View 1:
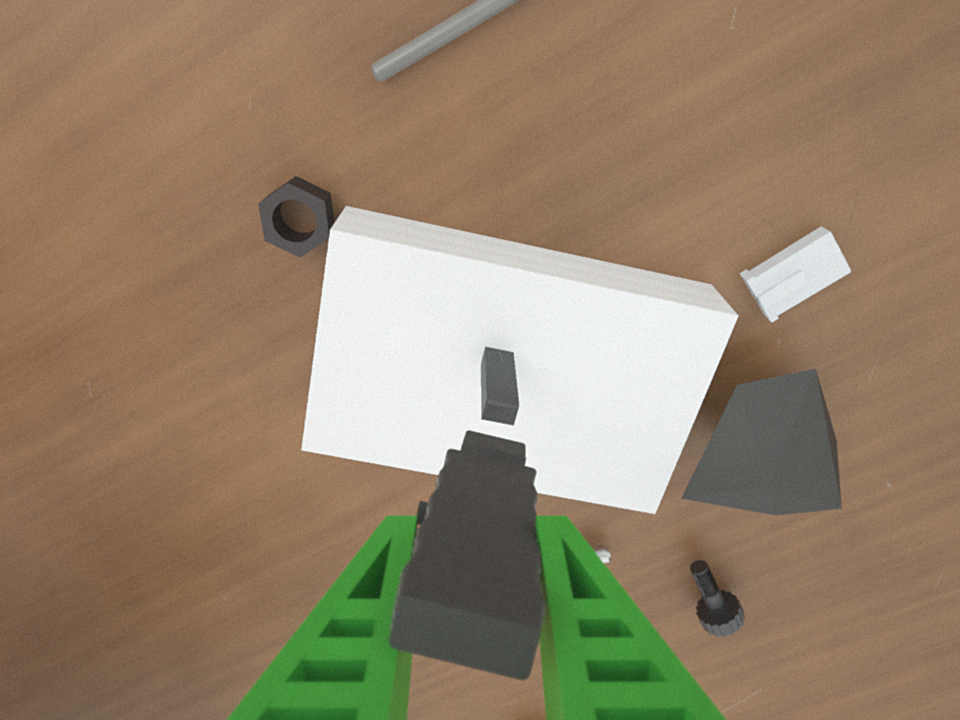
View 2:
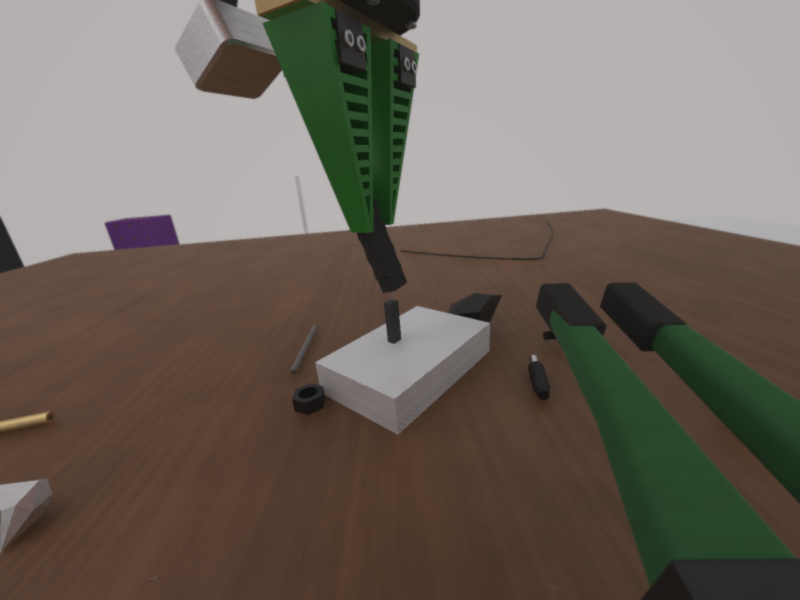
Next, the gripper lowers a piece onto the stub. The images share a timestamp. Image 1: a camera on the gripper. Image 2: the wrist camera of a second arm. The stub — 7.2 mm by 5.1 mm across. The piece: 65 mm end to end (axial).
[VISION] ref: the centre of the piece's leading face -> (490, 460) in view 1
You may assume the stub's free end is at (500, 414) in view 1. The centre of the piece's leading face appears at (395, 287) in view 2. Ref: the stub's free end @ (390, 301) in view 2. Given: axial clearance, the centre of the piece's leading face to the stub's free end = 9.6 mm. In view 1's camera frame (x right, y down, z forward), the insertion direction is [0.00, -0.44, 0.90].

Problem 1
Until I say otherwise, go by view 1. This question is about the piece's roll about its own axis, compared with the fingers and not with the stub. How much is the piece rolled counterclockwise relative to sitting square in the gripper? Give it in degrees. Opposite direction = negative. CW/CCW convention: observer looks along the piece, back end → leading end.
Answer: -13

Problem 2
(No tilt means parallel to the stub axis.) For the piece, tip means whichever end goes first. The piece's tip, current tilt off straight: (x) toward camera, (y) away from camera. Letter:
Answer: y

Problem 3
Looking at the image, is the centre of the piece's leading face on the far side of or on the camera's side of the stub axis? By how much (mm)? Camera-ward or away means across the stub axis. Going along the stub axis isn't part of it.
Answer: 4.8 mm to the far side

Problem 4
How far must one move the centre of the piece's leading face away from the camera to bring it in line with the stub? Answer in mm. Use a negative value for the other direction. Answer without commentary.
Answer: -4.8

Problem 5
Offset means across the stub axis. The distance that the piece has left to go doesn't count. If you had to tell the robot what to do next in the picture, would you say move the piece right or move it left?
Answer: I'd say move it right.

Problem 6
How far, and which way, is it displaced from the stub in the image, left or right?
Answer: 2.4 mm left

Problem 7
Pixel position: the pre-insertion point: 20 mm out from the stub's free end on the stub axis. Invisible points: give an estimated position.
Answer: (503, 470)

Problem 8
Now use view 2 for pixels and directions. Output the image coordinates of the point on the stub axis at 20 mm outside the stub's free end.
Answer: (387, 268)

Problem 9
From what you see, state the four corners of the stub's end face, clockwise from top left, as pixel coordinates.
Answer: (385, 302), (391, 299), (396, 300), (390, 303)

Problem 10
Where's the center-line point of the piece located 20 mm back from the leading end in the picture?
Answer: (382, 255)

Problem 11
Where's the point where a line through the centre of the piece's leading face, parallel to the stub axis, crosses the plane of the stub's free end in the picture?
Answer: (396, 303)

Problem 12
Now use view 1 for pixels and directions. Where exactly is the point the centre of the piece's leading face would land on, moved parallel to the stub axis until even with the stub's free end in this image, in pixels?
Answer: (489, 434)

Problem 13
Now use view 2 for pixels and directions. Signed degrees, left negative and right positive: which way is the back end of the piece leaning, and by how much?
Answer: -17°
